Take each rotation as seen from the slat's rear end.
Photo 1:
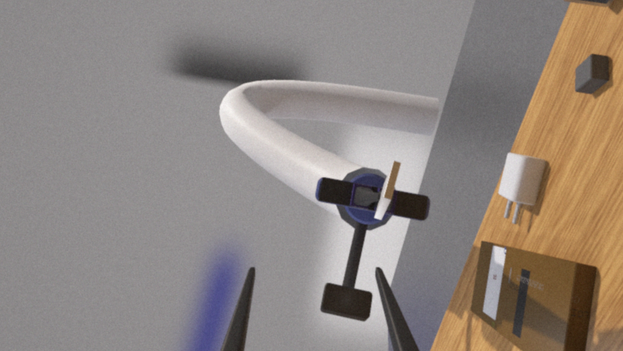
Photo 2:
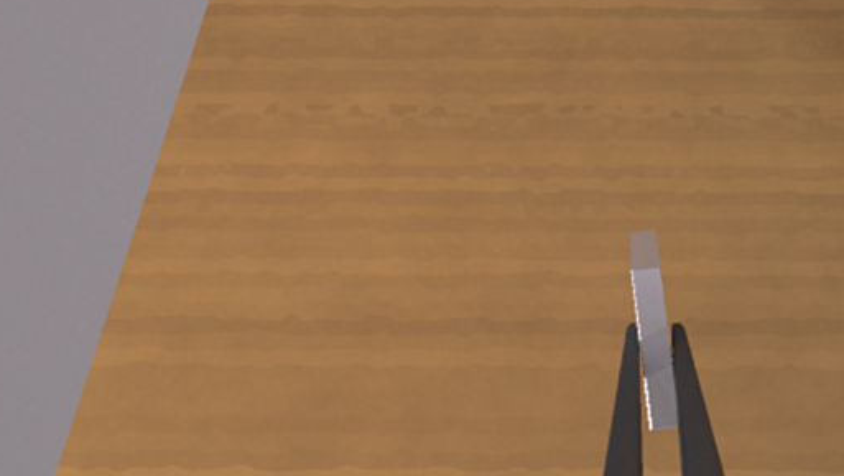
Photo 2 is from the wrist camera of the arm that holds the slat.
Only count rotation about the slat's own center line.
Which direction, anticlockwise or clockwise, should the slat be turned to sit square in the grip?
Clockwise
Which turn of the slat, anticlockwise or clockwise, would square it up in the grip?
Clockwise
